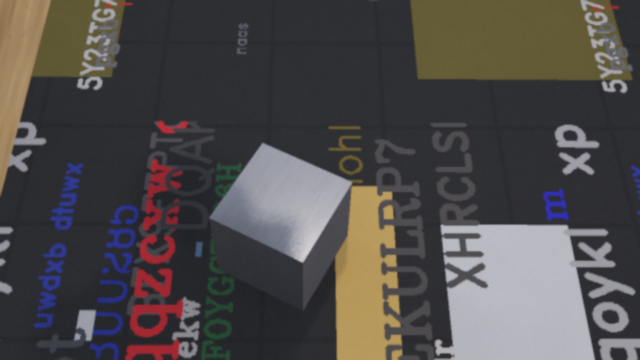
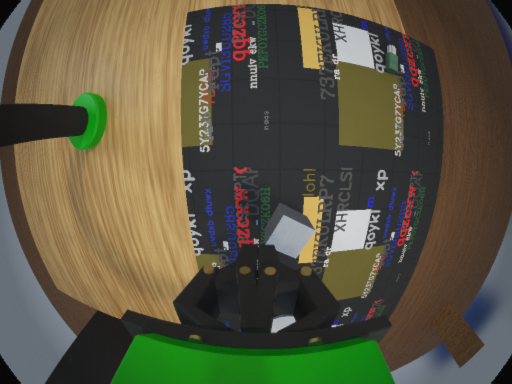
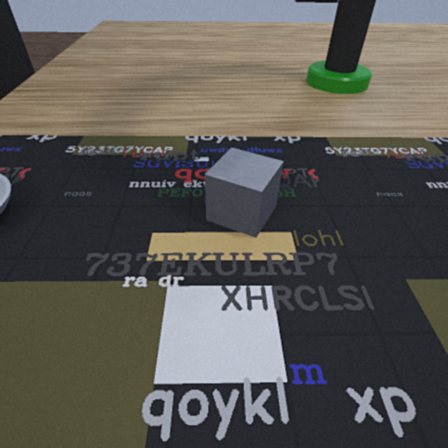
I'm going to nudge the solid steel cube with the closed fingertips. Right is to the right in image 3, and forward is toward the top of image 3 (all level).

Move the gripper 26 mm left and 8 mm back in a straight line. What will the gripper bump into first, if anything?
Nothing
